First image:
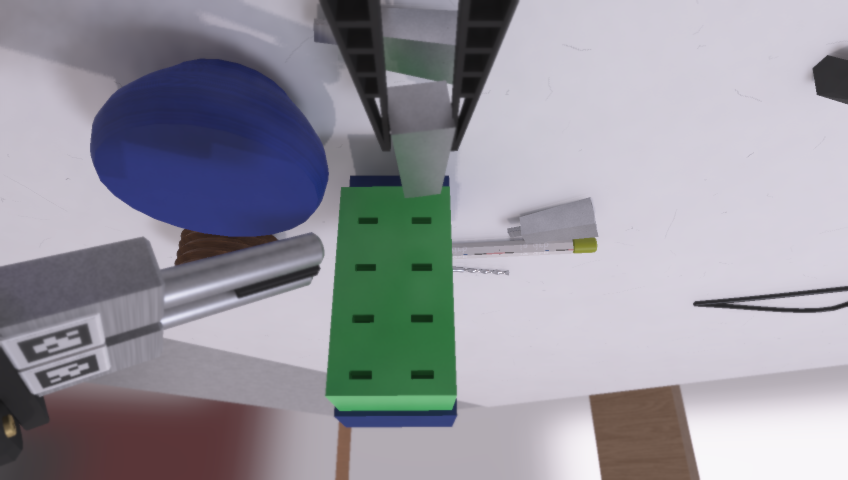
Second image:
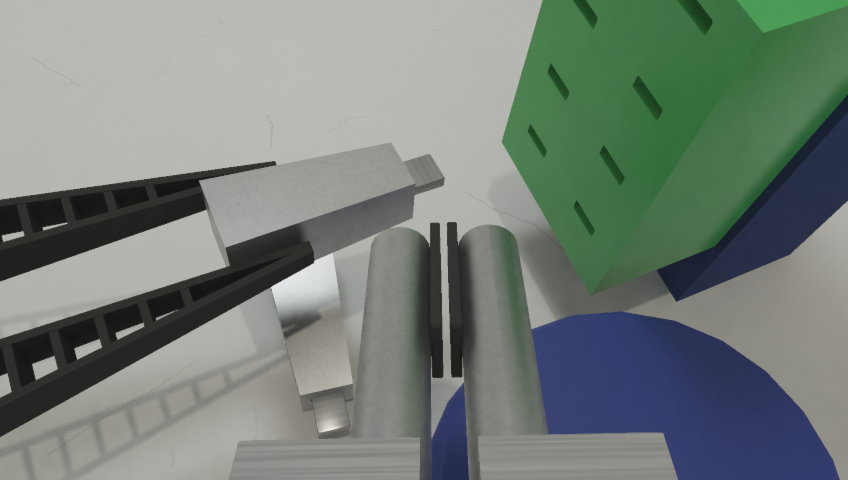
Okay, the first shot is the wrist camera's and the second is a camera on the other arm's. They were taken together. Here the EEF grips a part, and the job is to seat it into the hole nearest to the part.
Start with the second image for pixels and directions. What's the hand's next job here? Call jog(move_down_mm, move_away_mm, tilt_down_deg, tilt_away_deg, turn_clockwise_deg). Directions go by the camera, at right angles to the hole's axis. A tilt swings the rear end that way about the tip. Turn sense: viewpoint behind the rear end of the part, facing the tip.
jog(1.0, 2.6, 1, 2, 8)
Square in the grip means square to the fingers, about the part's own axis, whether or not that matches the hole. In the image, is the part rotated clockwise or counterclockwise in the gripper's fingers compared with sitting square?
counterclockwise
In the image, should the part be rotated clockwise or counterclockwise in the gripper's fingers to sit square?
clockwise
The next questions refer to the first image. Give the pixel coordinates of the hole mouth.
[421, 220]
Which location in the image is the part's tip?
[420, 193]
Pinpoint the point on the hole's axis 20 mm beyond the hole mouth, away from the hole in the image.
[421, 195]
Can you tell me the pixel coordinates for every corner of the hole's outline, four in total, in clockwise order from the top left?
[411, 217], [431, 217], [431, 223], [411, 223]
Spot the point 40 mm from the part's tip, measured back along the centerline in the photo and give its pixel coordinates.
[419, 125]
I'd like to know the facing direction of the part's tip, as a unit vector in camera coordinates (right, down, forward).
[0.00, 0.41, 0.91]
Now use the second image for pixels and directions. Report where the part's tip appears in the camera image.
[436, 169]
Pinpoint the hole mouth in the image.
[537, 141]
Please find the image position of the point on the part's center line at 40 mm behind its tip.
[259, 225]
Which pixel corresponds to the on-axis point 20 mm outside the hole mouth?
[458, 167]
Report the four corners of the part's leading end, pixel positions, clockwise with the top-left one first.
[429, 153], [445, 178], [444, 186], [428, 161]
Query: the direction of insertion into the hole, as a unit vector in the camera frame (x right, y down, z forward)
[0.91, -0.33, 0.25]
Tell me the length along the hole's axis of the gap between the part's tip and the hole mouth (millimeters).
25.8 mm
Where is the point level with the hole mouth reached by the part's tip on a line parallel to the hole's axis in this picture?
[540, 135]
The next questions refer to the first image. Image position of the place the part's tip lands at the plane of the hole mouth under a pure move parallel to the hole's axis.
[420, 226]
